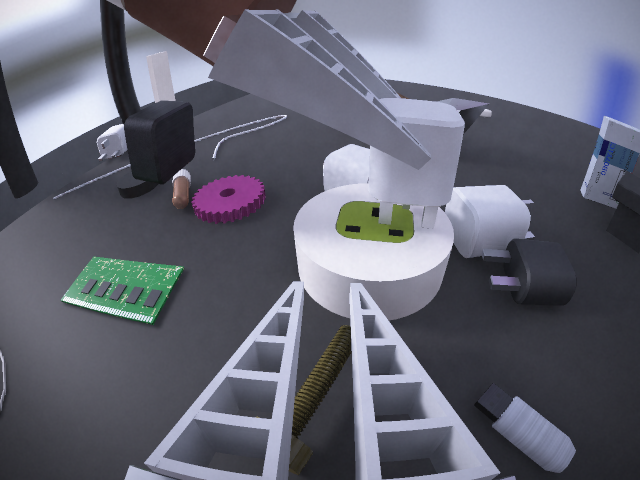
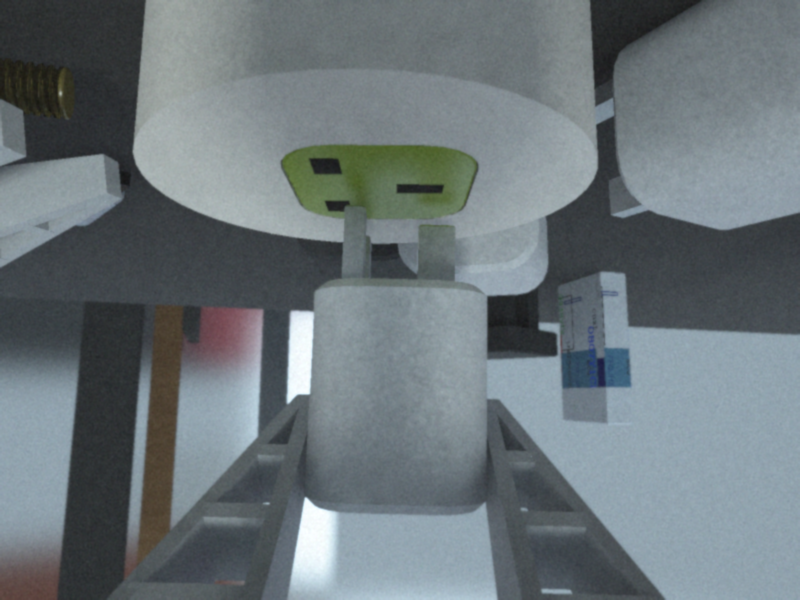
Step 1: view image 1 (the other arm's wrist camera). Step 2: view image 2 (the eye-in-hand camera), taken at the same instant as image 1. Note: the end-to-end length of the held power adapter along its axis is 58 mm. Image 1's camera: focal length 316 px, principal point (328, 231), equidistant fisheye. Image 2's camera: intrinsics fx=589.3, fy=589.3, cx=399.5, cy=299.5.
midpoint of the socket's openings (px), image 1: (375, 220)
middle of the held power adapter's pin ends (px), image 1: (405, 213)
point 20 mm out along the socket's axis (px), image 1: (378, 186)
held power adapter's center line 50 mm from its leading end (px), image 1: (416, 123)
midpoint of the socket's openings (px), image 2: (381, 188)
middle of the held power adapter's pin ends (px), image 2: (402, 225)
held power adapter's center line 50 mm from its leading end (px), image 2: (396, 459)
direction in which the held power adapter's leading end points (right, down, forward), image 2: [0.03, -0.99, 0.16]
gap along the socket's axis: 2.8 mm
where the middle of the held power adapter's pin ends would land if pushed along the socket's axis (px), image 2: (402, 213)
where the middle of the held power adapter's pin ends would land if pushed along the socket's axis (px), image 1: (405, 218)

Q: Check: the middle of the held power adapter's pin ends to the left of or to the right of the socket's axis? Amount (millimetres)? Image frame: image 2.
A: right, 4.5 mm

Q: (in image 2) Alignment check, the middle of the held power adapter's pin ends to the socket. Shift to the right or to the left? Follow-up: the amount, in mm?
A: left, 4.5 mm

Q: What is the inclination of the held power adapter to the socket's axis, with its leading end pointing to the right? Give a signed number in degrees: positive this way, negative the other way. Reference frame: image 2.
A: 1

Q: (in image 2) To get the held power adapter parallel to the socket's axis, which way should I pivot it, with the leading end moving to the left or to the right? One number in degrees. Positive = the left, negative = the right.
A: 1

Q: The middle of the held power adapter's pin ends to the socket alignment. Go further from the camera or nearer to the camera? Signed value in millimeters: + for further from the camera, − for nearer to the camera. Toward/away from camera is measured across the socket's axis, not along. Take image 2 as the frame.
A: -15.7
